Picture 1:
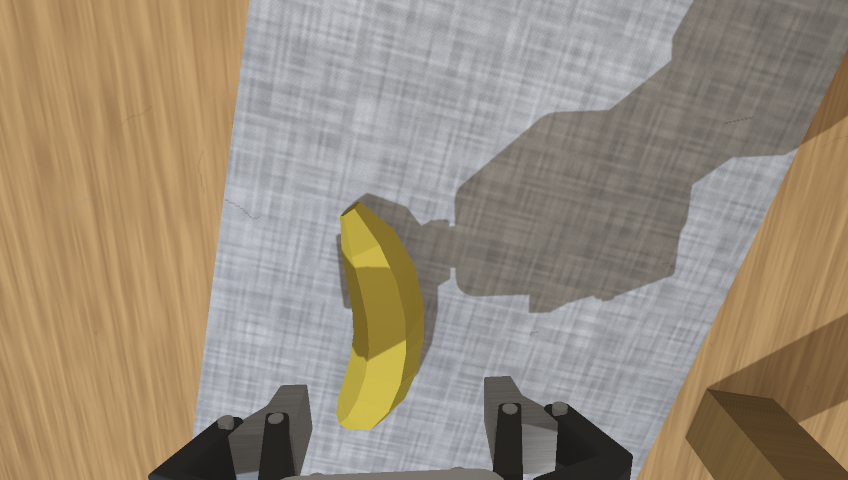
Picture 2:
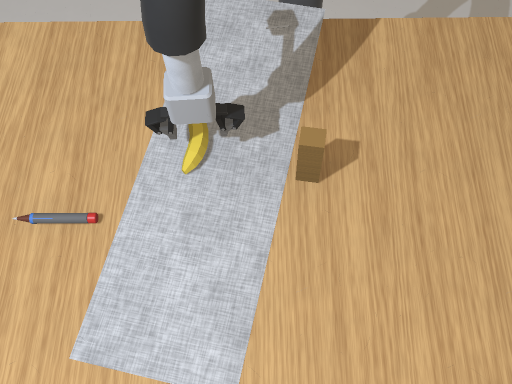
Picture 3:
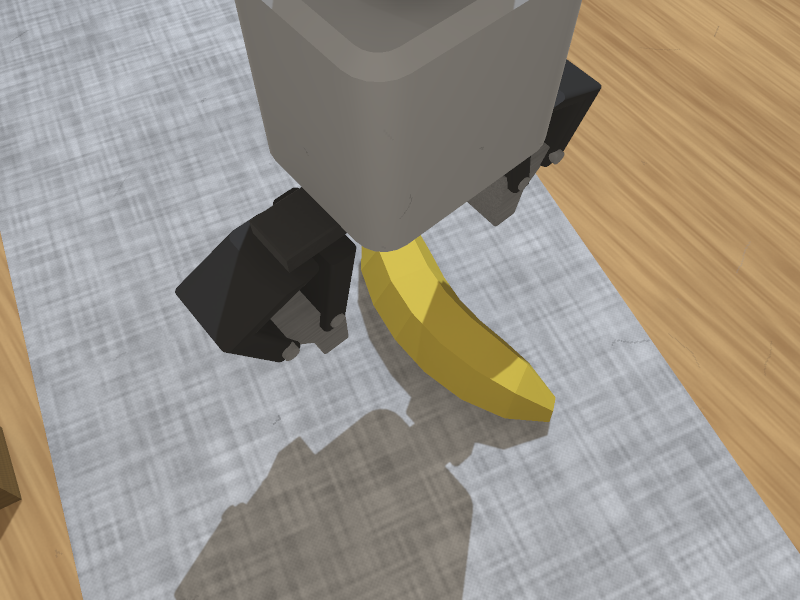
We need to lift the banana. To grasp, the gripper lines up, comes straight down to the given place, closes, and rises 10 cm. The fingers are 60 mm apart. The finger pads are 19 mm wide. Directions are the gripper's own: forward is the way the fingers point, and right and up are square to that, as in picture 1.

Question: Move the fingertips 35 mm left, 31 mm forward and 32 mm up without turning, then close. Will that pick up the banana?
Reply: No.

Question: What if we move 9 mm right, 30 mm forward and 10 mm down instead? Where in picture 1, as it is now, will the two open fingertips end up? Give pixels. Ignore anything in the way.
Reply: (348, 379) and (496, 373)

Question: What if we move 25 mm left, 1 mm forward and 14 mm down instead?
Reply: (244, 441) and (413, 434)
